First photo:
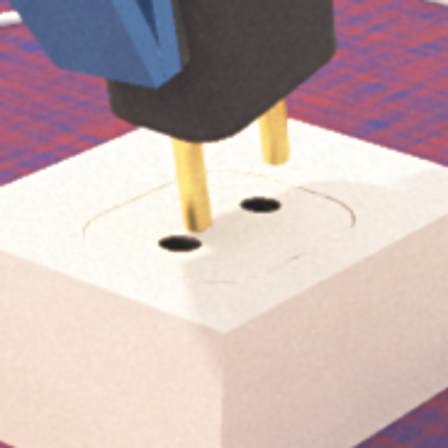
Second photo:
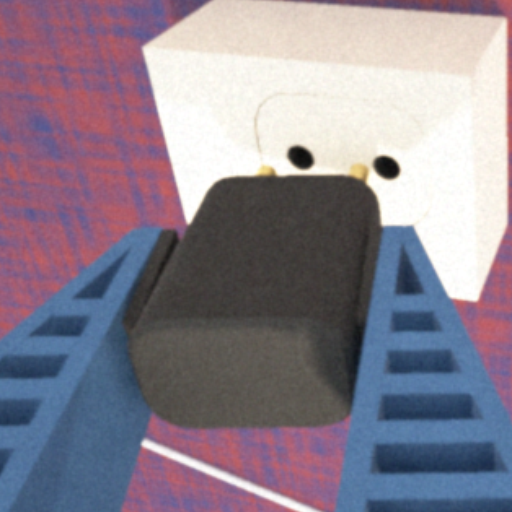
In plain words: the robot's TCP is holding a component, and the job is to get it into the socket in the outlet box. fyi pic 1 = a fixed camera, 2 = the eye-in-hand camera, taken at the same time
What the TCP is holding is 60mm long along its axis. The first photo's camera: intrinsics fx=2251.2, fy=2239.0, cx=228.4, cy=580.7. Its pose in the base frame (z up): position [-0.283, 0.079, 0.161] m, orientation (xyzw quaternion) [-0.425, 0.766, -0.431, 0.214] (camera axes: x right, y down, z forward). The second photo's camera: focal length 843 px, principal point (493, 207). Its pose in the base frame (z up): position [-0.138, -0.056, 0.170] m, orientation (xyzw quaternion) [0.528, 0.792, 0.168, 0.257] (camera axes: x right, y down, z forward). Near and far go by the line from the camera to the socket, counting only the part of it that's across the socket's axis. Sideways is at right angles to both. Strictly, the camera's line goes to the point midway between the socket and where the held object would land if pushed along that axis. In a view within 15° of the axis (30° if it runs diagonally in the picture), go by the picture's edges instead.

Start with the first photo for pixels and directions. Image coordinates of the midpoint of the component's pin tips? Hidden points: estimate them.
(238, 192)
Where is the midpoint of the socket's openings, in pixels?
(220, 223)
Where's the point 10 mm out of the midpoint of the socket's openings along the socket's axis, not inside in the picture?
(223, 158)
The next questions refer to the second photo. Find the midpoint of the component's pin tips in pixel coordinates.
(313, 171)
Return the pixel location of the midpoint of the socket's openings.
(343, 162)
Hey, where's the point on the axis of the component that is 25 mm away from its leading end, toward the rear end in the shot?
(290, 242)
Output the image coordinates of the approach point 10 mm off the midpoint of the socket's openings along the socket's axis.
(324, 187)
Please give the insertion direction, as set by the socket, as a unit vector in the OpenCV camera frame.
[0.23, -0.54, 0.81]
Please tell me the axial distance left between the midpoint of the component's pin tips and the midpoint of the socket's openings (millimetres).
2.8 mm
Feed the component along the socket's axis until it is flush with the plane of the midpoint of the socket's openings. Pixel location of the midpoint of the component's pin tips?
(319, 164)
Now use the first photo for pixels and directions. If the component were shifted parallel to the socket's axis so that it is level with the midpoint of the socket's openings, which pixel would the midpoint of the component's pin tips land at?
(237, 210)
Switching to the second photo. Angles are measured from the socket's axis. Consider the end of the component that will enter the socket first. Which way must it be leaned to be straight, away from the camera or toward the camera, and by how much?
Toward the camera, 9°
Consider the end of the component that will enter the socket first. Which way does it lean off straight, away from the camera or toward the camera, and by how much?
Away from the camera, 9°
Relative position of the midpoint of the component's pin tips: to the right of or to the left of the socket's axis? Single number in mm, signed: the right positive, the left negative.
-3.6
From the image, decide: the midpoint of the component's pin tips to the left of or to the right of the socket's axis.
Left
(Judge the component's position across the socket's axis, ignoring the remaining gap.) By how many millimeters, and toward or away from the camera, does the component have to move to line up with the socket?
4.3 mm toward the camera.
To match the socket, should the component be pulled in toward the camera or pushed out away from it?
Pulled in
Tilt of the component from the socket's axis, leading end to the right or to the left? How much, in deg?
Left, 11°
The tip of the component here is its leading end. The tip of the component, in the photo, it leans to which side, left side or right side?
left
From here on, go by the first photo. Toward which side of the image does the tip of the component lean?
Right
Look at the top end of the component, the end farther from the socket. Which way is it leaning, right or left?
Left
